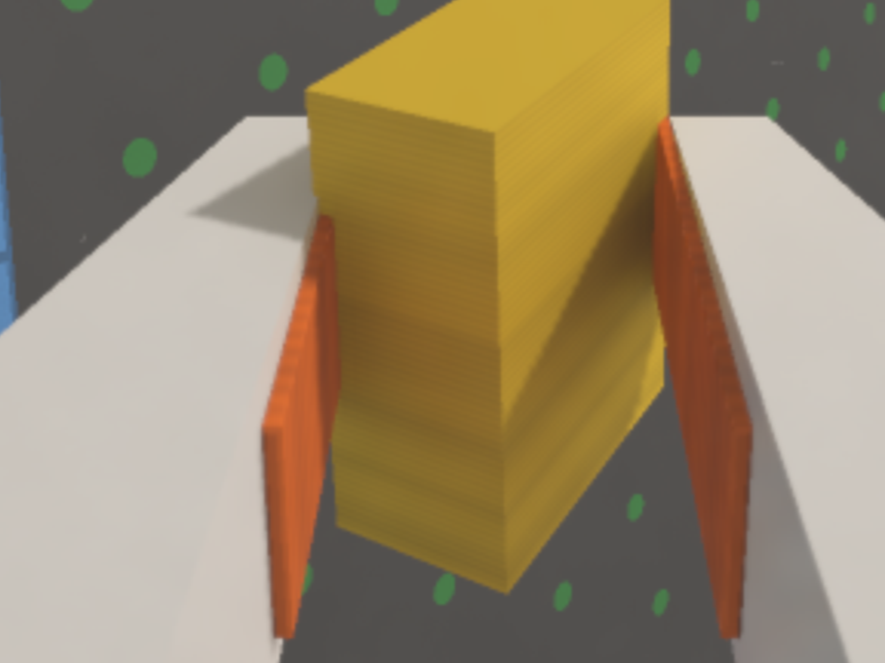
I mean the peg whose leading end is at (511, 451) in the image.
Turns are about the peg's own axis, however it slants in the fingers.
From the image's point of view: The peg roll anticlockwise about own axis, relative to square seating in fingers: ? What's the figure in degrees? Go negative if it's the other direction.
-29
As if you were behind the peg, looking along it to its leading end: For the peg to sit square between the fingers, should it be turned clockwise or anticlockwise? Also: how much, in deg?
29° anticlockwise
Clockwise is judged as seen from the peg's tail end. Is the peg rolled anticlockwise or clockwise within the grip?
Clockwise
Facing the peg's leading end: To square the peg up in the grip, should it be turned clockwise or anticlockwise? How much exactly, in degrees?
29° clockwise
